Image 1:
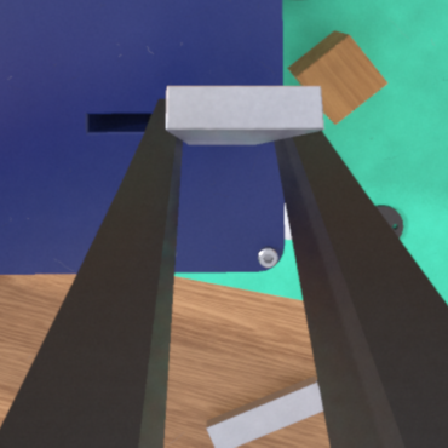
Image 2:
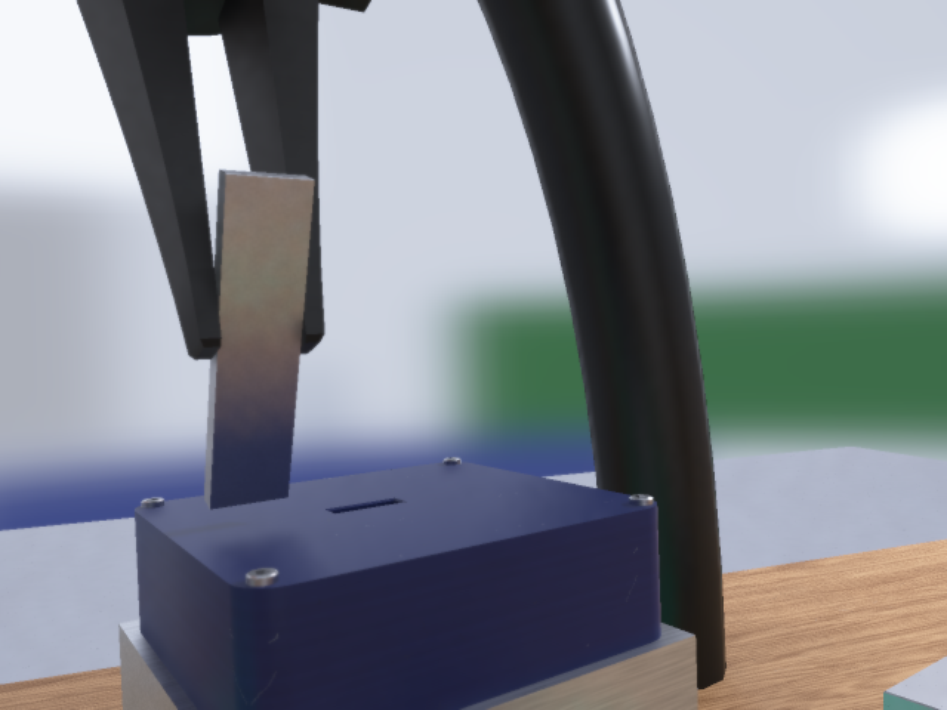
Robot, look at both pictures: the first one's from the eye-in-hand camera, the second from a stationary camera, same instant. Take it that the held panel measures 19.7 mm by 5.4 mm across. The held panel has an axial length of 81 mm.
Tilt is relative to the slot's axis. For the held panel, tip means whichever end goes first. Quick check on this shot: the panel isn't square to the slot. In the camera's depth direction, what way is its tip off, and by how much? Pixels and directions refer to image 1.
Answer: Away from the camera, 19°

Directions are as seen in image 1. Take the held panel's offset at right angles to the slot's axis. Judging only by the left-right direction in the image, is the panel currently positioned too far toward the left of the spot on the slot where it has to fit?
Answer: No

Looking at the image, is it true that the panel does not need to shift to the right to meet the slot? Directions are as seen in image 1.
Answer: Yes
